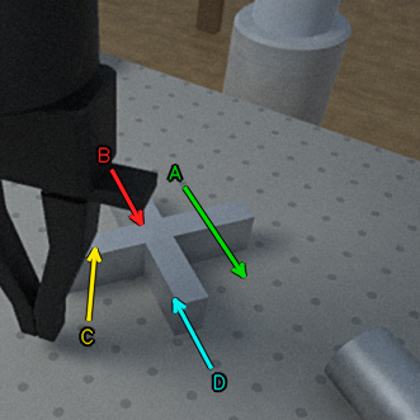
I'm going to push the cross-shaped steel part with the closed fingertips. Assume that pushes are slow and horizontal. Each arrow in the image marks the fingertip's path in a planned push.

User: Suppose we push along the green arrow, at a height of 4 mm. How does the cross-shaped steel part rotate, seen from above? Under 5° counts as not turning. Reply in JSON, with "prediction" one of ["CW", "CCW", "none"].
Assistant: {"prediction": "CW"}
